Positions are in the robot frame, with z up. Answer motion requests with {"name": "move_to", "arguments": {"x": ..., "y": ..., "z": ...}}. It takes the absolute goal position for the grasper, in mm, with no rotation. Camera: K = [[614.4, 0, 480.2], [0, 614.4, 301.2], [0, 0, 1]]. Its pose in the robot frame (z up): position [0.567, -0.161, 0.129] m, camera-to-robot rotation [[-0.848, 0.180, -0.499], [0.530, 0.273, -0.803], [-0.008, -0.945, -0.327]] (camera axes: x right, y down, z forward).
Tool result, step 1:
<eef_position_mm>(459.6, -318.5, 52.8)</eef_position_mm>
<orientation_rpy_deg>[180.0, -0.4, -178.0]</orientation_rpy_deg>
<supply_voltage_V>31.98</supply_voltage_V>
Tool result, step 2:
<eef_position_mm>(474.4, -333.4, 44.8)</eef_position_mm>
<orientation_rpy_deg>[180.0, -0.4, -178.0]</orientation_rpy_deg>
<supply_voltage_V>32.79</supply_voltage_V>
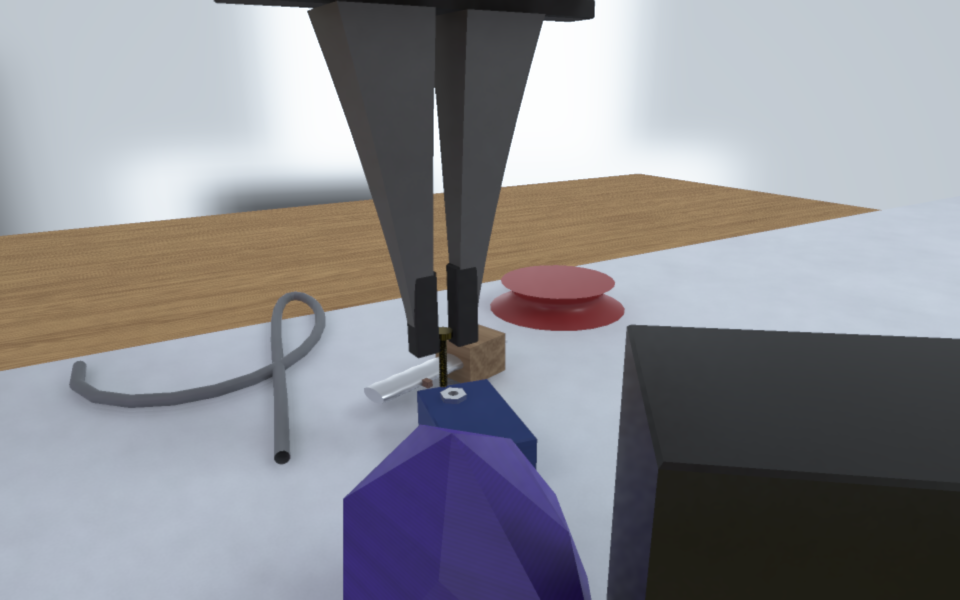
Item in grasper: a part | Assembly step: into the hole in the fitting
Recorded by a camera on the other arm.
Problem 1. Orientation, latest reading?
[180.0, -0.4, -178.0]
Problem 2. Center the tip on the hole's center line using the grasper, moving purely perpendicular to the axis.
{"name": "move_to", "arguments": {"x": 467.3, "y": -339.2, "z": 44.8}}
